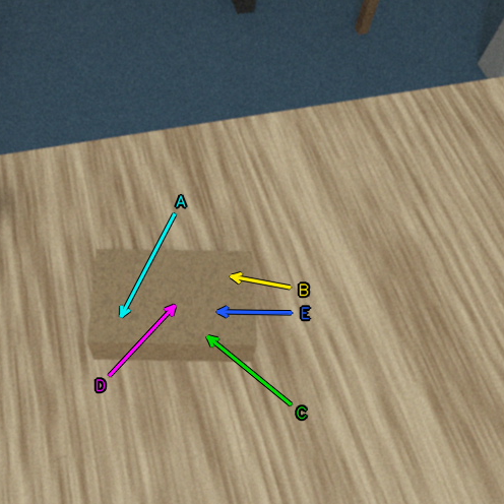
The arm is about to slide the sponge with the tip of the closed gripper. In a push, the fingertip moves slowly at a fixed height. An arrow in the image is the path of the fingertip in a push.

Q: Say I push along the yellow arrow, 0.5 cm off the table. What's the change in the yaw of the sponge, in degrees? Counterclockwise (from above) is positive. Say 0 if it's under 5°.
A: 15

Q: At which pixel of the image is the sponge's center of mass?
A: (173, 305)

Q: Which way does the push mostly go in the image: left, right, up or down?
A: left

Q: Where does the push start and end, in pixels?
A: From (289, 287) to (231, 276)
